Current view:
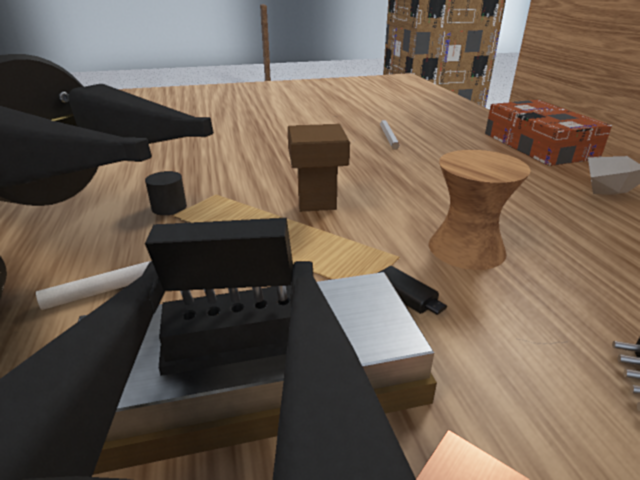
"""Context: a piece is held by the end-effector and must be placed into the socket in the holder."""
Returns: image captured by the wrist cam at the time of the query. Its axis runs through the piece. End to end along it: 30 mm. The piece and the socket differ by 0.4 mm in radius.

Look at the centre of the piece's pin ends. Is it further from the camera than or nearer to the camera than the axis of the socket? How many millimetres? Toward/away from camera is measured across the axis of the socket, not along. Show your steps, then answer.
Bottom at (235, 299), socket at (237, 307)
Gap along the axis ≈ 3.2 mm
Pushed straight in, it lands at (236, 306)
Its miss has a component of 0.8 px further from the camera
Scale that way ≈ 1.85 px/mm
Offset = 0.8 / 1.85 = 0.4 mm
=> 0.4 mm further

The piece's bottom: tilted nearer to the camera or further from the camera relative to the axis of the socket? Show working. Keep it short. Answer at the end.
If it were straight, the piece would be seen about 52° from end-on
It's seen about 45° from end-on
Its top leans 52 - 45 = 7° nearer to the camera, so its bottom points further from the camera
=> Further

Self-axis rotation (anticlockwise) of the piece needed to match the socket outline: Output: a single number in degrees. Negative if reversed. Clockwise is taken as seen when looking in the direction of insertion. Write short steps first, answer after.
Across its bottom, its midline runs from (184, 301) to (287, 297)
Matched to the socket, that would run from (183, 311) to (286, 288)
So it's rolled about 13° clockwise
=> 13

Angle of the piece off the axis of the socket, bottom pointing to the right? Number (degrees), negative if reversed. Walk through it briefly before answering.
Bottom at (235, 299)
30 mm back along its center line: (217, 230)
If it were straight, that would be at (226, 222)
The difference has a component of 9.7 px to the left
At about 3.41 px/mm, that's 9.7 / 3.41 = 2.8 mm
Its top leans asin(2.8 / 30) = 5° that way, so its bottom points to the right
=> 5

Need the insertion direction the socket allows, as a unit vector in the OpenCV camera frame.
[0.00, 0.85, 0.52]

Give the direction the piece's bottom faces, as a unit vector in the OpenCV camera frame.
[0.06, 0.77, 0.64]

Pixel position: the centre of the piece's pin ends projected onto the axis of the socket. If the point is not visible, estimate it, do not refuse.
(236, 300)

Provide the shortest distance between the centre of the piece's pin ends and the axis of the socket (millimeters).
0.4
